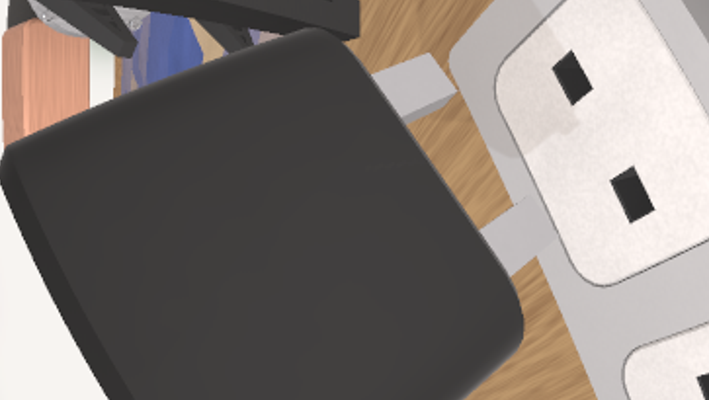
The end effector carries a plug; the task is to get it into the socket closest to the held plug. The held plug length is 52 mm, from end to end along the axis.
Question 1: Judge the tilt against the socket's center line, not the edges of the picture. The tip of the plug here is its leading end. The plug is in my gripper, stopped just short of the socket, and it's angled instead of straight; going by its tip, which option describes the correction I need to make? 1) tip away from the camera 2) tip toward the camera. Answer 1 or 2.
2
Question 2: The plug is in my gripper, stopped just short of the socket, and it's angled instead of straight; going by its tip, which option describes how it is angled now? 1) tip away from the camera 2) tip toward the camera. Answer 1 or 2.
1
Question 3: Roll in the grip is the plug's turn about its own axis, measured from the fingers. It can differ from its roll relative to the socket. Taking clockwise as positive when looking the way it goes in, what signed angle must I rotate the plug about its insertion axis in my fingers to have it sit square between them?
25°
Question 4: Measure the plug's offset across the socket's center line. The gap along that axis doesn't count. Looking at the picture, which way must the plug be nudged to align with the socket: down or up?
Down
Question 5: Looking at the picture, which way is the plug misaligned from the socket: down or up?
Up
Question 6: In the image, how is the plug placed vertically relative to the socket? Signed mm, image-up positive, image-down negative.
+1 mm
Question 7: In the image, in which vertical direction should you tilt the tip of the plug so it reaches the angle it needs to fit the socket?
Down
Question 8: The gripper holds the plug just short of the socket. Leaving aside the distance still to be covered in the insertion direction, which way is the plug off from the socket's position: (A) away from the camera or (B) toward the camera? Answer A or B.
B
